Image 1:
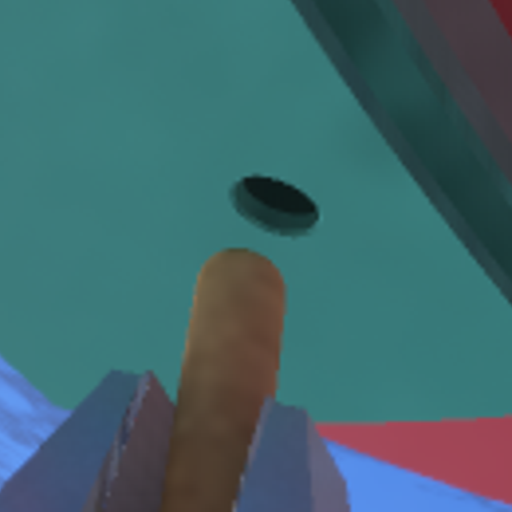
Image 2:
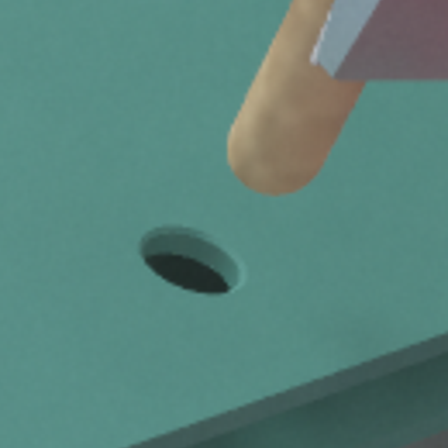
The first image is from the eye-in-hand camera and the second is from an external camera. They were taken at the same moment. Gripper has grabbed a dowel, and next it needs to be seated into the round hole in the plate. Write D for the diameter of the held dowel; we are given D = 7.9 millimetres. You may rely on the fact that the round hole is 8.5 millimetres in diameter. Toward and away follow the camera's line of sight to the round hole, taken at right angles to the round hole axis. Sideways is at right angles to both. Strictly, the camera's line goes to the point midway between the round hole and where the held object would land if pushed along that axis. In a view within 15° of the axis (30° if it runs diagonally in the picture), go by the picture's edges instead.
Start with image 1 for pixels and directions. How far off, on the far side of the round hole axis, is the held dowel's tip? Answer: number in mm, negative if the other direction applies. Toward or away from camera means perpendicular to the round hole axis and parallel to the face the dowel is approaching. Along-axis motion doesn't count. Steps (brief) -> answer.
Image 1: tip at (246, 256), round hole at (274, 207)
Image 2: tip at (259, 181), round hole at (193, 259)
Let g be the gap along the axis, d the offset away from image 1's camera, and s the offset to the right in image 1
s ≈ -0.9 mm
In image 1 it looks 5.3 mm out along the axis: 0.82 g + 0.57 d = 5.3
In image 2 it looks 2.6 mm across the axis (right is positive): -0.98 d + 0.21 s = 2.6
Solving: g = 8.4 mm, d = -2.8 mm
Answer: -2.8
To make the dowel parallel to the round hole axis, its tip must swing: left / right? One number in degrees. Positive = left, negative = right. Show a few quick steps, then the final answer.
Tip at (246, 256)
20 mm back along its center line: (219, 450)
If it were straight, that would be at (182, 440)
The difference has a component of 39.0 px right
At about 13.12 px/mm, that's 39.0 / 13.12 = 3.0 mm
Its rear end leans asin(3.0 / 20) = 9° that way, so its tip points left
Answer: -9
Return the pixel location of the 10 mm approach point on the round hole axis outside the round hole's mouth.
(246, 287)
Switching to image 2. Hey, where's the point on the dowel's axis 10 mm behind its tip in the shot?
(304, 91)
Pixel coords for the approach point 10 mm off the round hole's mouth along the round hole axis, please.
(232, 163)
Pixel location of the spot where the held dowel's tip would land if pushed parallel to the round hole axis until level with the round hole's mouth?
(225, 261)
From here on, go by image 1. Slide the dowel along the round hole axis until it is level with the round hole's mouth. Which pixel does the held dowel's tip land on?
(271, 188)
